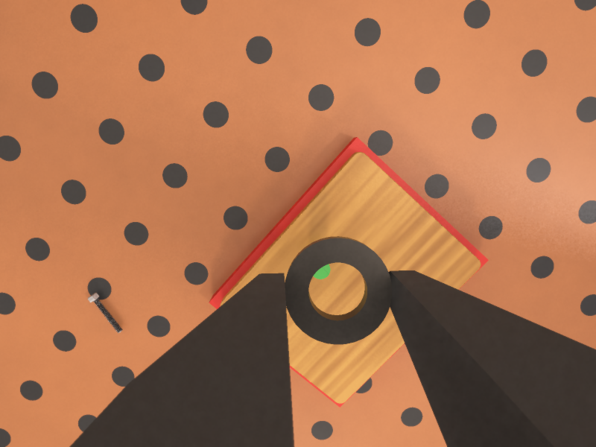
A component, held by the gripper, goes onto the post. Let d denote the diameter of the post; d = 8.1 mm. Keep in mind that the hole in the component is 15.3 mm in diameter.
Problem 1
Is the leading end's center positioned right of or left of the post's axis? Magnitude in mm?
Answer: Right, 3.6 mm

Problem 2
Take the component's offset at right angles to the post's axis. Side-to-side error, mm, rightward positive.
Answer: 3.6 mm

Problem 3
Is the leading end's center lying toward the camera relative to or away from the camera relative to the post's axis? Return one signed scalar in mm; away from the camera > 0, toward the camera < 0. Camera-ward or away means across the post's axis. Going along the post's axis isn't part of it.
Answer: -12.2

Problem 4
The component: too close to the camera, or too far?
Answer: Too close

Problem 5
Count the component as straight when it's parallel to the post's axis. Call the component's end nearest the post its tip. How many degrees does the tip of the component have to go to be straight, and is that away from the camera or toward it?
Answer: 8°, toward the camera

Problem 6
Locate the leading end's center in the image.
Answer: (336, 287)

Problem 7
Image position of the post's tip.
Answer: (320, 269)

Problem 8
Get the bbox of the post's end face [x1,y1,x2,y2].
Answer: [310, 260, 330, 279]

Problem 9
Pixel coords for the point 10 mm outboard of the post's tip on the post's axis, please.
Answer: (322, 277)

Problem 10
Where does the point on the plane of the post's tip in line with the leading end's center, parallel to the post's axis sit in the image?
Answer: (321, 239)

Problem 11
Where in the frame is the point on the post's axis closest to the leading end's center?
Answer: (334, 331)
